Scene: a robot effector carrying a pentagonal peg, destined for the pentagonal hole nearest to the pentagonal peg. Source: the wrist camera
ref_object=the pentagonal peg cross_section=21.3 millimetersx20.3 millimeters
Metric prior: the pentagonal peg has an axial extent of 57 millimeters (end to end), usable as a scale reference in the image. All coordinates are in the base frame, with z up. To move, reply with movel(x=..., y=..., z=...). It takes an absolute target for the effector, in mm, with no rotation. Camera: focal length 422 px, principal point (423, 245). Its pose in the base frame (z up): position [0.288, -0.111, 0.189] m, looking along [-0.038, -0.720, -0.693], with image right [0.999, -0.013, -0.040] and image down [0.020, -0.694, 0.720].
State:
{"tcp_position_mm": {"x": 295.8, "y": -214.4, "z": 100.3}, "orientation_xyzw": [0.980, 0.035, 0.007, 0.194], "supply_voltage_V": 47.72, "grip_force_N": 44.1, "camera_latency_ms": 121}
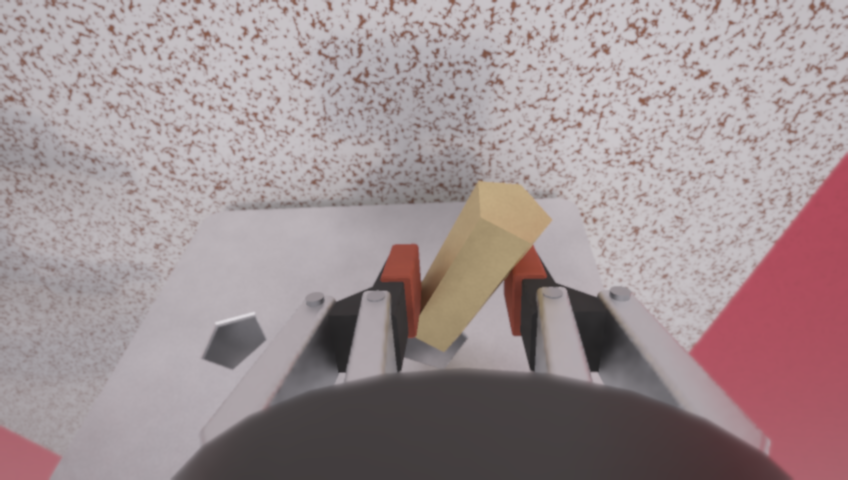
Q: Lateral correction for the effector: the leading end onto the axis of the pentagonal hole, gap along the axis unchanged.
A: movel(x=293.8, y=-214.5, z=96.4)
